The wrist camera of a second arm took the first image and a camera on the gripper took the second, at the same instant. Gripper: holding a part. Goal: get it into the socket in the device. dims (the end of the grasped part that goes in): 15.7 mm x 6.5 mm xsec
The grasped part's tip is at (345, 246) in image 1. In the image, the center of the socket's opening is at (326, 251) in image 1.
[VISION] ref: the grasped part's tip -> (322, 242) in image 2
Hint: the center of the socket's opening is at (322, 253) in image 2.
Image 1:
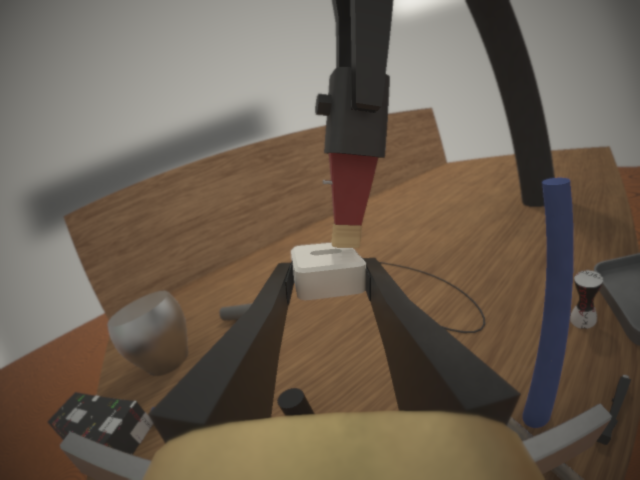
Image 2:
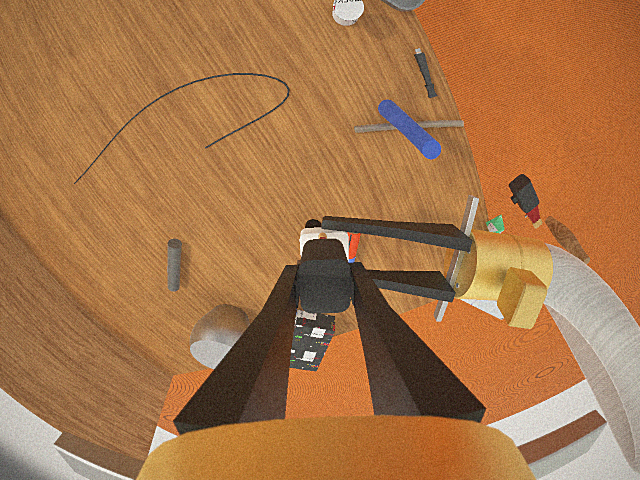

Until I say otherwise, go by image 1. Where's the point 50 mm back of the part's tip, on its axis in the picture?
(353, 151)
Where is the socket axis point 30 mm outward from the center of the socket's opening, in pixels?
(323, 195)
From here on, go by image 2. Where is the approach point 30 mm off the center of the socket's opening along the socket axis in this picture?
(323, 270)
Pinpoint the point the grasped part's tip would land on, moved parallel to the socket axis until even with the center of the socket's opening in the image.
(322, 241)
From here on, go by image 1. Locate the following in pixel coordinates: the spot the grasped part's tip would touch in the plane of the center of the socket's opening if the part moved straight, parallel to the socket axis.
(345, 250)
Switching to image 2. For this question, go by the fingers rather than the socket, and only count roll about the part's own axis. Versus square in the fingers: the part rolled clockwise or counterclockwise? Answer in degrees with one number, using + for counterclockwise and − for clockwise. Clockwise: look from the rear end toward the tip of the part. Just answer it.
0
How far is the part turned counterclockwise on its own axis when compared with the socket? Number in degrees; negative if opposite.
0
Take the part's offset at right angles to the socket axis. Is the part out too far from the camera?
No
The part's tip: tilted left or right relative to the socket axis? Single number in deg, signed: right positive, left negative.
0
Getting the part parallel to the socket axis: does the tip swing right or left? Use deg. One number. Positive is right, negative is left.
0
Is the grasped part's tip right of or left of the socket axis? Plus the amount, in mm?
right, 1.0 mm
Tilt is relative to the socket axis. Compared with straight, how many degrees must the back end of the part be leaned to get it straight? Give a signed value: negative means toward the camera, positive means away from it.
+7°
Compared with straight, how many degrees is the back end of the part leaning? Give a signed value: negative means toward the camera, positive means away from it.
-7°
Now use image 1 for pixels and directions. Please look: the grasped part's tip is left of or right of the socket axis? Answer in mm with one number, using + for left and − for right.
-10.5
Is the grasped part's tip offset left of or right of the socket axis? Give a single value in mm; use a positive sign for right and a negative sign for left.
10.5
